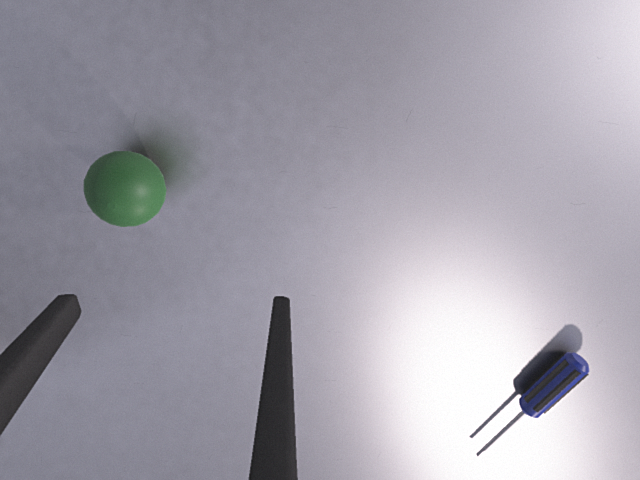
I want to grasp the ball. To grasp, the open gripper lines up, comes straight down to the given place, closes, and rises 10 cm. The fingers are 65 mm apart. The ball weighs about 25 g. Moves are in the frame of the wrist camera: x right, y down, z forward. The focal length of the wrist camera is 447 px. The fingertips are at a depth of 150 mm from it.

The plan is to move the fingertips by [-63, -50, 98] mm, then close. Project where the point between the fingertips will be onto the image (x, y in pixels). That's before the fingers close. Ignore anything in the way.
[119, 189]

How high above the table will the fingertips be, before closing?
26 mm

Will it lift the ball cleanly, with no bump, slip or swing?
Yes.
